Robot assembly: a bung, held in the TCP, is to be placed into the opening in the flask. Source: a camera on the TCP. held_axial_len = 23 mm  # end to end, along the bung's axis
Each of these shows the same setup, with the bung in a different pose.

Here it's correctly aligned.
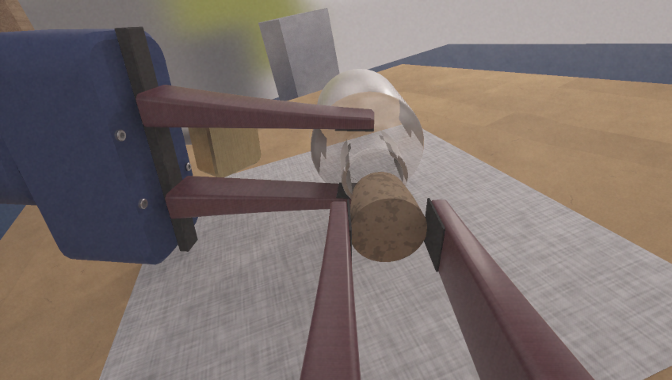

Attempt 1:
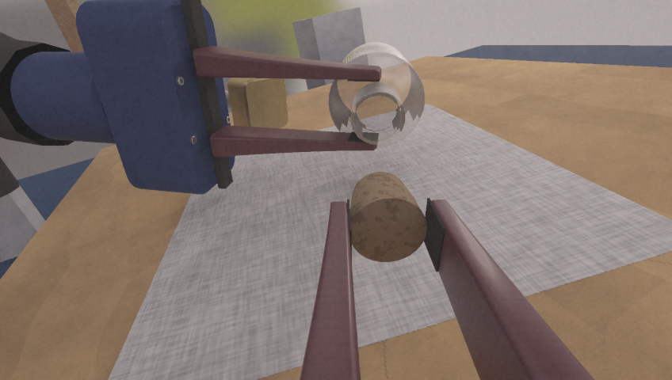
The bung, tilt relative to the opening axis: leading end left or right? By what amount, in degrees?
left, 5.1 degrees
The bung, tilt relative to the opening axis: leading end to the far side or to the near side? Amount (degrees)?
near side, 0.8 degrees

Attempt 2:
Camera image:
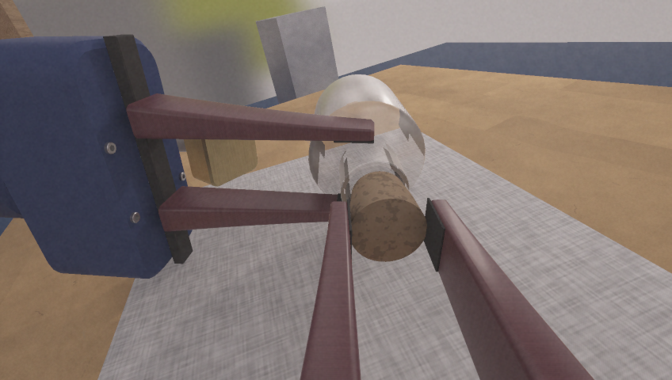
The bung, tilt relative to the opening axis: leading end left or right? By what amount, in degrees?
left, 0.7 degrees
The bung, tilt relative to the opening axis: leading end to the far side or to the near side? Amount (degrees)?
near side, 0.9 degrees

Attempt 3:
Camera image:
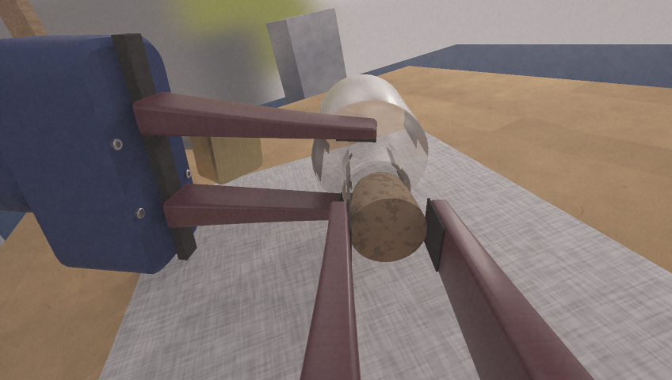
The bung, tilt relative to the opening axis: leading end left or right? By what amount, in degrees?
left, 1.1 degrees
